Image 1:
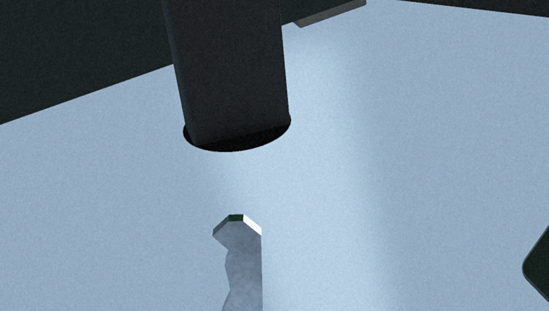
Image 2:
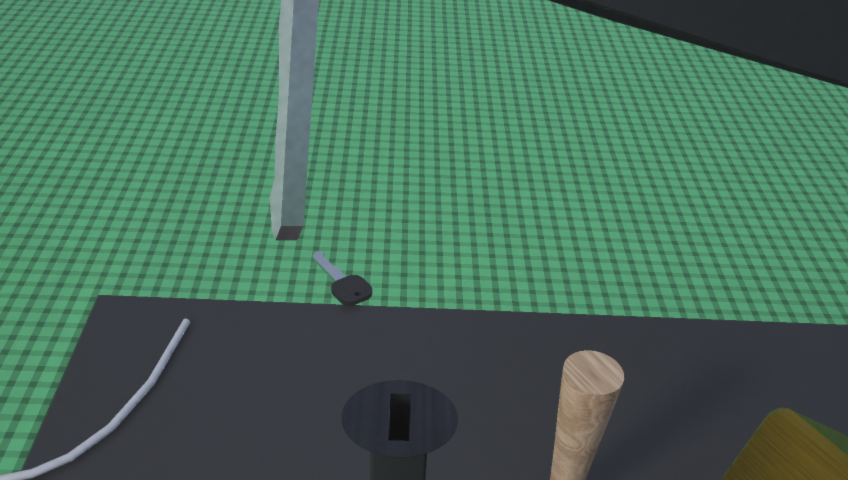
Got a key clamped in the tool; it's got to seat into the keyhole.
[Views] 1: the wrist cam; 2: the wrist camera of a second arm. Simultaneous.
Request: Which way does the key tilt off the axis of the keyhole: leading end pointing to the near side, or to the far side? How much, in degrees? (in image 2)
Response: 6° to the near side
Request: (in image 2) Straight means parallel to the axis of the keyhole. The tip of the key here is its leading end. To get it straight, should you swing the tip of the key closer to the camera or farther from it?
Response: farther
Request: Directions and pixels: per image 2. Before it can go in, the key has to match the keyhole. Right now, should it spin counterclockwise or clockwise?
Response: clockwise
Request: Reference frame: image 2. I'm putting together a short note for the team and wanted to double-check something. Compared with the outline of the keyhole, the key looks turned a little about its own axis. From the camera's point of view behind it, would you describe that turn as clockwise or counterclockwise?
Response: Counterclockwise
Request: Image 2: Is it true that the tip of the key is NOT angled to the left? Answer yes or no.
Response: no
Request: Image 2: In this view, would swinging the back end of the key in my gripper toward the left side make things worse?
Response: No
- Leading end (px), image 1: [236, 217]
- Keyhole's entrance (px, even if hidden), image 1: [237, 123]
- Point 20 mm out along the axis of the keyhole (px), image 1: [253, 238]
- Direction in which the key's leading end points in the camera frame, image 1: [-0.01, -0.90, -0.43]
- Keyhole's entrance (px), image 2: [399, 416]
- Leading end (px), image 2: [284, 235]
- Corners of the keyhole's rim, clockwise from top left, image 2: [390, 393], [410, 394], [409, 441], [388, 440]
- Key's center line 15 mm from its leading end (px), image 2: [292, 104]
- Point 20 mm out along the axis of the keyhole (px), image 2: [404, 281]
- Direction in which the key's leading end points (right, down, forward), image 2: [-0.12, 0.92, 0.38]
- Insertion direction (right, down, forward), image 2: [-0.04, 0.87, 0.48]
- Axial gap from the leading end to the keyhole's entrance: 25.5 mm
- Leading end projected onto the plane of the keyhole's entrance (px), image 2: [291, 413]
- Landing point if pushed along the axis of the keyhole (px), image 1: [215, 86]
